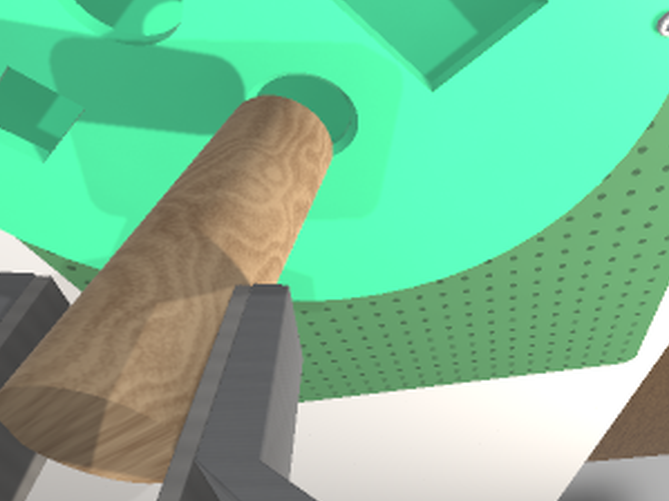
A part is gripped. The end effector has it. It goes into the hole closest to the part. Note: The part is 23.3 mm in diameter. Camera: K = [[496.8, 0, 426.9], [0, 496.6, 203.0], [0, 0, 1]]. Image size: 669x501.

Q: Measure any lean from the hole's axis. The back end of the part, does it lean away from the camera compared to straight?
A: No
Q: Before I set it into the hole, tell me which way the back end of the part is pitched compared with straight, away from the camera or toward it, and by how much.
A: Toward the camera by 6°
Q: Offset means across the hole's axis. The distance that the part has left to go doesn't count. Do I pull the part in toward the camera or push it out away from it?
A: Push it out away from the camera, 4.3 mm.
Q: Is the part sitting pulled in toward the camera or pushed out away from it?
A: Pulled in toward the camera, 4.3 mm.
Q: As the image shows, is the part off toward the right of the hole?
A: No
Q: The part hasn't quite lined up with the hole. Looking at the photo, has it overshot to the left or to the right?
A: It has overshot to the left.
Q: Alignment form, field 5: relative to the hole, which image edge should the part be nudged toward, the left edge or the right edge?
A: Right edge
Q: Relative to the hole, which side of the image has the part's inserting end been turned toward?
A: Right
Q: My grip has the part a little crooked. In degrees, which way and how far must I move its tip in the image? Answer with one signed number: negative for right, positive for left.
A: 12°
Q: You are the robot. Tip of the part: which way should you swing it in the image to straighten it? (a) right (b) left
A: b
